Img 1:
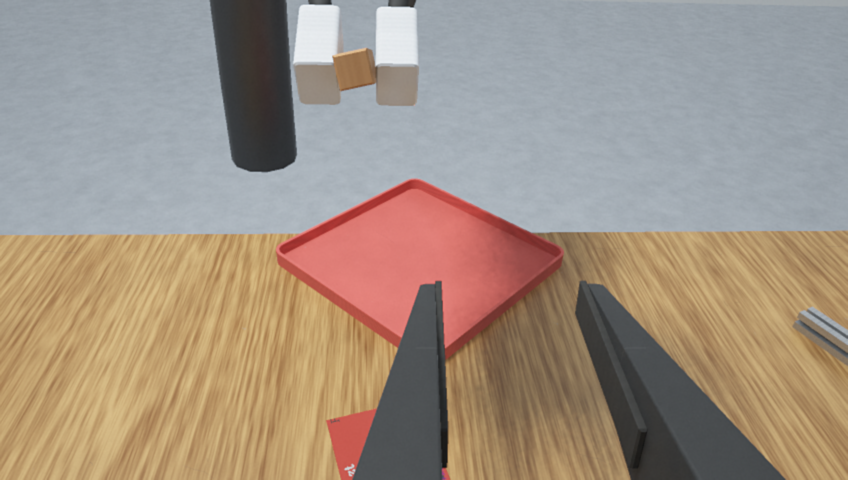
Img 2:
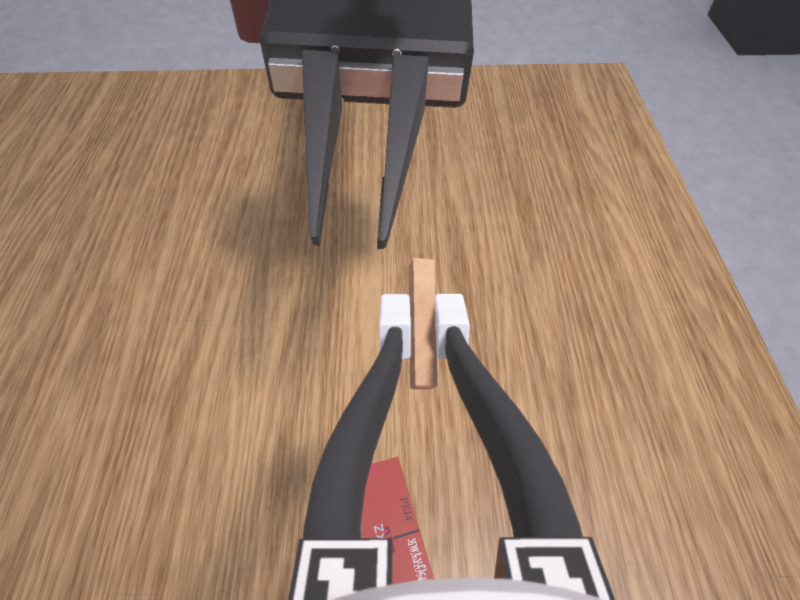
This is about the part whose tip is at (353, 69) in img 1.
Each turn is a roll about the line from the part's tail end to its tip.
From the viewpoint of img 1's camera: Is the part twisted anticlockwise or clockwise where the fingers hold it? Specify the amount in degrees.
13 degrees anticlockwise
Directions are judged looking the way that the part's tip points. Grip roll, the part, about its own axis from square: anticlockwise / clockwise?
Clockwise
